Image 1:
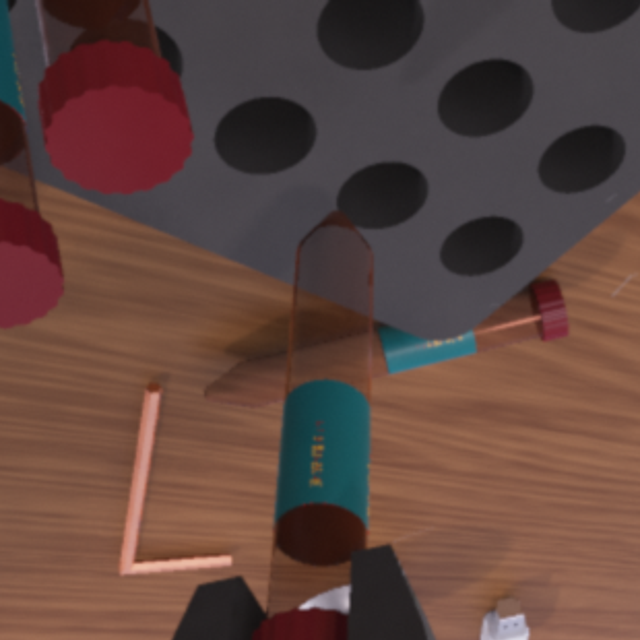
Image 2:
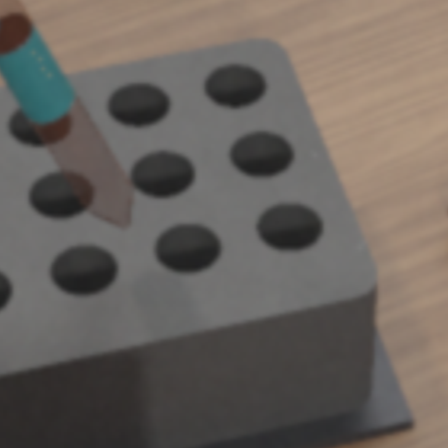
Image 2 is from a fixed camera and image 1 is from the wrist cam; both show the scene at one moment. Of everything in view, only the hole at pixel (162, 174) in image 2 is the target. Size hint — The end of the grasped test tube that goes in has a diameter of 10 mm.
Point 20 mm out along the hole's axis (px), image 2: x=159, y=106
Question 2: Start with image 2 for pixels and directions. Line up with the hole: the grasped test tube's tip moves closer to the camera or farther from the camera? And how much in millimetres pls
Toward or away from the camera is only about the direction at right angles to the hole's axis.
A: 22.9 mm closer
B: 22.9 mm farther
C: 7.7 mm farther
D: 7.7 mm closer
B
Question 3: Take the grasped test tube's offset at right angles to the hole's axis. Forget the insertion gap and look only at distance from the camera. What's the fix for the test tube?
Move it away from the camera.
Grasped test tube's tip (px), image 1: x=337, y=218
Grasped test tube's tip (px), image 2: x=125, y=223
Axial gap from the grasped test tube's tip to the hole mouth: 10.6 mm
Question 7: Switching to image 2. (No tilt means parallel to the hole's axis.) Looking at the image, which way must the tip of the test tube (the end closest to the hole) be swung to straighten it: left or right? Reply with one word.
left
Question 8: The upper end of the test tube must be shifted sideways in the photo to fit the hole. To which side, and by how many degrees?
Right, 19°
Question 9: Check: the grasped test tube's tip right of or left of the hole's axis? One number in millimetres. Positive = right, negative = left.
-8.1
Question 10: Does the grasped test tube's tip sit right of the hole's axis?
No
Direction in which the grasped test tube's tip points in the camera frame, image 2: [0.29, 0.61, 0.74]
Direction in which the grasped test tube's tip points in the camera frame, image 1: [-0.06, -0.76, 0.65]
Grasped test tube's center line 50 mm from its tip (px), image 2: x=24, y=62
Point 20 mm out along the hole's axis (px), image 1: x=525, y=208
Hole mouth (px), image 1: x=485, y=99
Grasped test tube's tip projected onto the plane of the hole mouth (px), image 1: x=320, y=160
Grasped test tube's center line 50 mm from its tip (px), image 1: x=323, y=482
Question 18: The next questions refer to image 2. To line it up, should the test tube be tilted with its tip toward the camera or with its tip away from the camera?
Tilt it 3° with its tip toward the camera.
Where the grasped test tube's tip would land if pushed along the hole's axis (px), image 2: x=127, y=258
